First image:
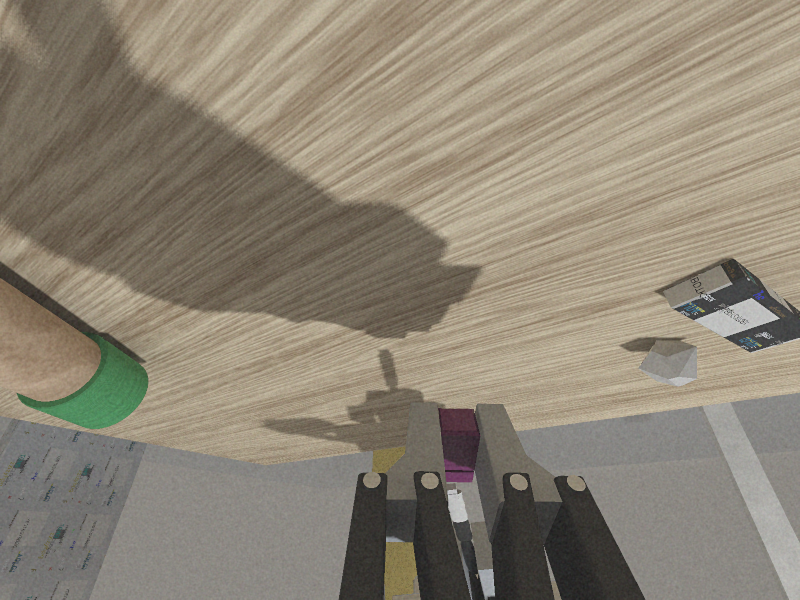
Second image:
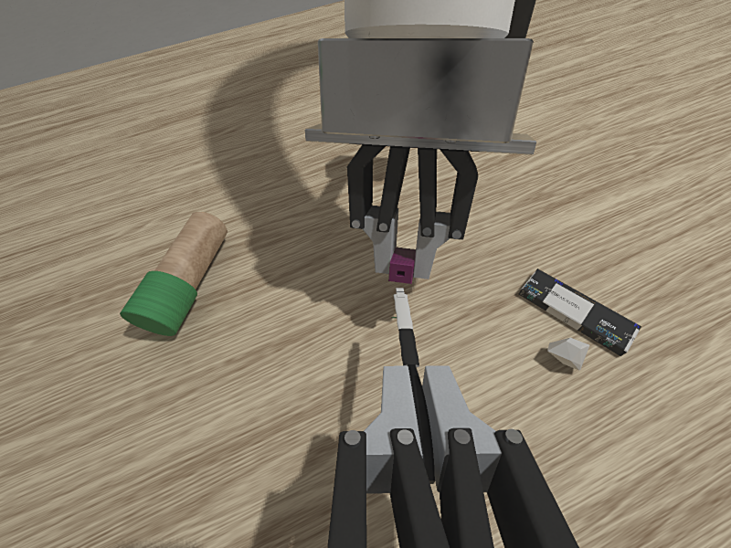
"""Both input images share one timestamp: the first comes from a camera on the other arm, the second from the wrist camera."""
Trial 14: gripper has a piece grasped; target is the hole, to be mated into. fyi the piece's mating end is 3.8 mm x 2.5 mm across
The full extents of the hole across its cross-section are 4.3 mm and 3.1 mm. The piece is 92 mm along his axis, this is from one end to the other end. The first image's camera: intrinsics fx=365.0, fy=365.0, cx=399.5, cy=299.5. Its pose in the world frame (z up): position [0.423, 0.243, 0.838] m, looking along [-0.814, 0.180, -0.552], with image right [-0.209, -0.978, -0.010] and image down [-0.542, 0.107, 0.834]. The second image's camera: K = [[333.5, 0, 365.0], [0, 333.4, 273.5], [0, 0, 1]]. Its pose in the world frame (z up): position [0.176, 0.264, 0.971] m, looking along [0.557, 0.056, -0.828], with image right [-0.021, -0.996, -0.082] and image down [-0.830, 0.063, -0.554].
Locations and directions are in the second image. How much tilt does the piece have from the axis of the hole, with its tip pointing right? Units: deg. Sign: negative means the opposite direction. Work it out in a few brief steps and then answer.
Tip at (399,289)
50 mm back along its center line: (411,368)
If it were straight, that would be at (382,352)
The difference has a component of 33.3 px right
At about 2.54 px/mm, that's 33.3 / 2.54 = 13.1 mm
Its tail end leans asin(13.1 / 50) = 15° that way, so its tip points left
=> -15

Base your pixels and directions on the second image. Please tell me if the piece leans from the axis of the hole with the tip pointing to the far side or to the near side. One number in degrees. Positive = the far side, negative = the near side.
-7

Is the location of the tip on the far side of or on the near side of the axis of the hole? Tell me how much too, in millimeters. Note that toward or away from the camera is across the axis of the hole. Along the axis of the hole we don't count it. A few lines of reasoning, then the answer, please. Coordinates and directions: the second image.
The second image: tip at (399,289), hole at (400,273)
The first image: tip at (451,486), hole at (451,468)
Let g be the gap along the axis, d the offset away from the second image's camera, and s the offset to the right in the second image
s ≈ 1.8 mm
In the second image it looks 8.2 mm out along the axis: 0.47 g + 0.88 d - 0.01 s = 8.2
In the first image it looks 6.5 mm out along the axis: 0.63 g - 0.72 d - 0.3 s = 6.5
Solving: g = 13.6 mm, d = 2.1 mm
=> 2.1 mm to the far side
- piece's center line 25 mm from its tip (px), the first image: (459,515)
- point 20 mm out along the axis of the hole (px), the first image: (446,503)
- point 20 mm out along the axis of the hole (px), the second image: (395,291)
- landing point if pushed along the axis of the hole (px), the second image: (402,277)
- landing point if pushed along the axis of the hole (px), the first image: (454,462)

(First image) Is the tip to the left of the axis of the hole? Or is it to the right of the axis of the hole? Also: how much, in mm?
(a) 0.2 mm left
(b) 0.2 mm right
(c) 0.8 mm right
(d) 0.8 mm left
c
